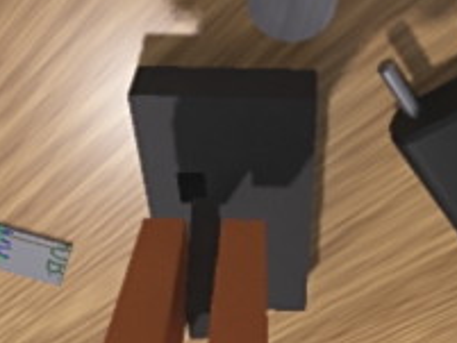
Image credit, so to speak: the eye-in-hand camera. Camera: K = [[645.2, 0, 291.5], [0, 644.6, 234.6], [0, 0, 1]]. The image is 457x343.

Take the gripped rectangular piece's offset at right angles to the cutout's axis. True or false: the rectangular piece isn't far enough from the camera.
False
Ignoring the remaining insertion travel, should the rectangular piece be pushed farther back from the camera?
No.
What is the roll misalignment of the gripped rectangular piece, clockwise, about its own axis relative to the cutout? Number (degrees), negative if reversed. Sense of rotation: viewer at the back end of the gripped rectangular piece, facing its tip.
0
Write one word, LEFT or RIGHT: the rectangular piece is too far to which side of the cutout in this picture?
RIGHT
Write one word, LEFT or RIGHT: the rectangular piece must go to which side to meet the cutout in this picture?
LEFT
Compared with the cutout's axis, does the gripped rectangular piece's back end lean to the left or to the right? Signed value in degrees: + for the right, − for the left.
+5
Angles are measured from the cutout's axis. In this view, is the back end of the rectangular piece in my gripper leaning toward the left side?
No
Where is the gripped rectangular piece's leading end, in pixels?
(206, 210)
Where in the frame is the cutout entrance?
(192, 188)
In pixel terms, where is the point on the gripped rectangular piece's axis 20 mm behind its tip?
(204, 275)
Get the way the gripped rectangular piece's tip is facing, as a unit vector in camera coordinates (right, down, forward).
[-0.07, -0.73, 0.68]
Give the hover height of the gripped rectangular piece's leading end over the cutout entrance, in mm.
4.2 mm
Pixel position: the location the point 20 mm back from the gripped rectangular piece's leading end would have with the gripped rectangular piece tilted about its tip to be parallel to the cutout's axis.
(197, 274)
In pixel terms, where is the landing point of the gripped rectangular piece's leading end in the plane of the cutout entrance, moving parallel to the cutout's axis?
(208, 198)
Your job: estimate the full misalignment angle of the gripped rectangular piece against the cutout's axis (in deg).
5°
